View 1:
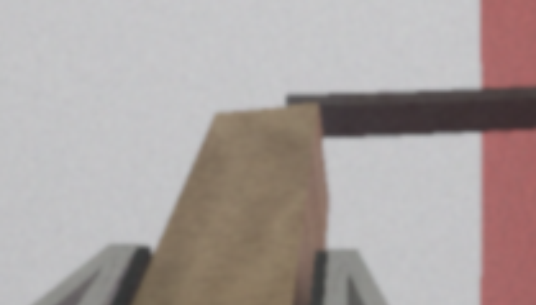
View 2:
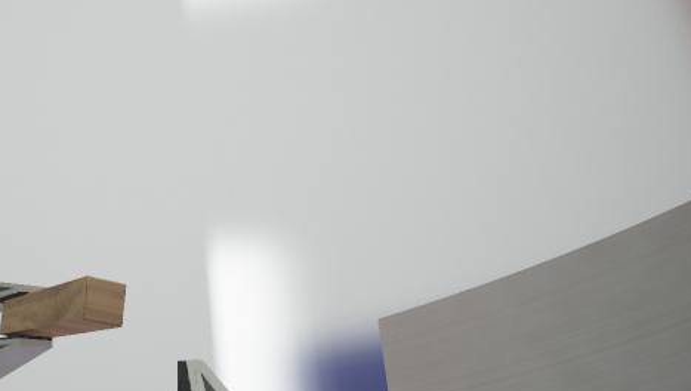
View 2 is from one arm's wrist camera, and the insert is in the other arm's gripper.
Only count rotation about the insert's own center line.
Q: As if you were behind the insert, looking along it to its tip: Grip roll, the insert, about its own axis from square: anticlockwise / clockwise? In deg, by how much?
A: 6° anticlockwise
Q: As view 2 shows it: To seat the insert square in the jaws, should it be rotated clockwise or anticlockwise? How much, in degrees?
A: 6° anticlockwise
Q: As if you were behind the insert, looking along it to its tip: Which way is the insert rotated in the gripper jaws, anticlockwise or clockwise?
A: Anticlockwise
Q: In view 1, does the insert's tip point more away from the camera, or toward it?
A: Away
